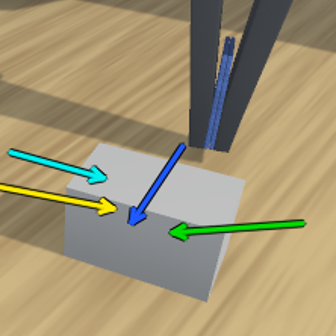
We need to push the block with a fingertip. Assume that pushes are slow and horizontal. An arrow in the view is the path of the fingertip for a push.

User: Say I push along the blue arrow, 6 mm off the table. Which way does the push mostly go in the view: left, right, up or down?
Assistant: down

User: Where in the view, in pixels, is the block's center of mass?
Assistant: (151, 219)

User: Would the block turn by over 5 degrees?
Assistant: Yes
